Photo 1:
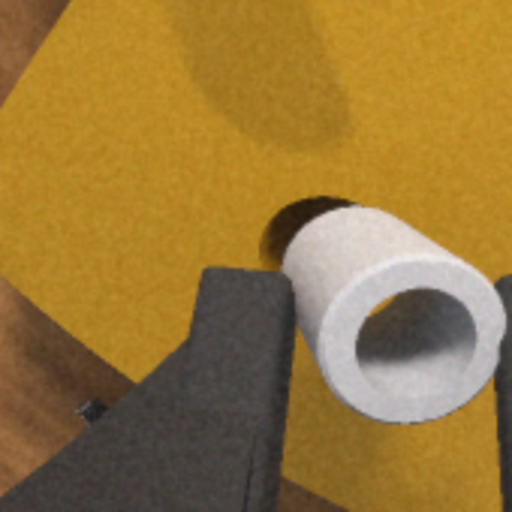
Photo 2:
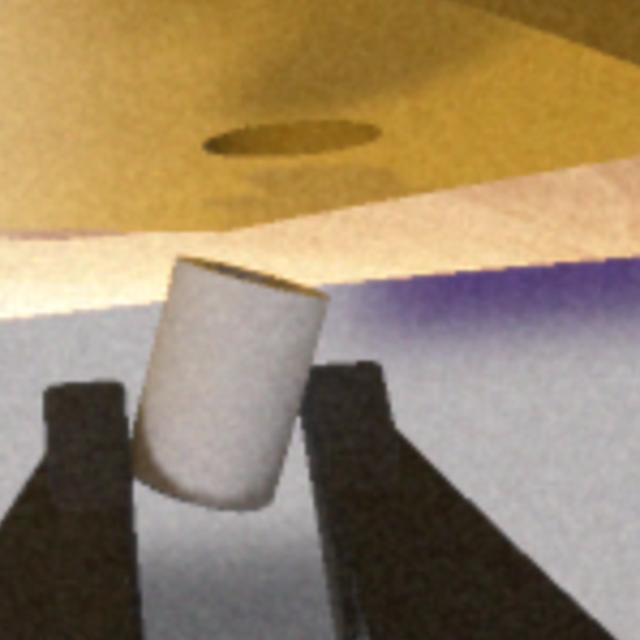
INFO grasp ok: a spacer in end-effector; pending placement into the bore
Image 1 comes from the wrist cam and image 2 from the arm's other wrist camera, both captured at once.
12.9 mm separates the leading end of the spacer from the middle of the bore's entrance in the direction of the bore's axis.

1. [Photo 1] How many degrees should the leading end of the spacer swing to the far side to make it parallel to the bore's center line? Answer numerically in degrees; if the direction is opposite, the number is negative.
-15

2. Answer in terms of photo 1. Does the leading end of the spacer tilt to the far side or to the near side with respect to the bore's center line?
far side

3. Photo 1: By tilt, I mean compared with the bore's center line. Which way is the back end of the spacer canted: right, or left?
It's canted right.

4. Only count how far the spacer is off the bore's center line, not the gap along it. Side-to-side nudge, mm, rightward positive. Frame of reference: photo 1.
-3.5 mm

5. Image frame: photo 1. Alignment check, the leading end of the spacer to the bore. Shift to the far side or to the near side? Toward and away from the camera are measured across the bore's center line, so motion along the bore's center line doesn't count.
far side

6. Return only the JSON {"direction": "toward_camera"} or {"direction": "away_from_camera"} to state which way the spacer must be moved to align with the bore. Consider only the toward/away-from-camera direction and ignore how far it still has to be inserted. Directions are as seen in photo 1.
{"direction": "away_from_camera"}
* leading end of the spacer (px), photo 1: (355, 276)
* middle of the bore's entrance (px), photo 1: (328, 259)
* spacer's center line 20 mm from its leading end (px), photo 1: (408, 334)
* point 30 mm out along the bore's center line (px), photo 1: (292, 390)
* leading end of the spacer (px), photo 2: (252, 276)
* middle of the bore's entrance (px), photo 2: (292, 140)
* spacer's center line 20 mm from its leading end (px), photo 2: (203, 461)
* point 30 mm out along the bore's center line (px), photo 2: (315, 443)
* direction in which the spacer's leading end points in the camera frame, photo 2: [0.24, -0.95, -0.20]
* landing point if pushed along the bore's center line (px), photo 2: (242, 150)
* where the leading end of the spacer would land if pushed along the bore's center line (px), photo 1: (363, 231)

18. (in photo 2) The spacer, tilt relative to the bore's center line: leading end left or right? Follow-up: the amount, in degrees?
right, 19°

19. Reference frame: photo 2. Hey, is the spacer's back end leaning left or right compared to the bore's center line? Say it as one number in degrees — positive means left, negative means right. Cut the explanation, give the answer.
19
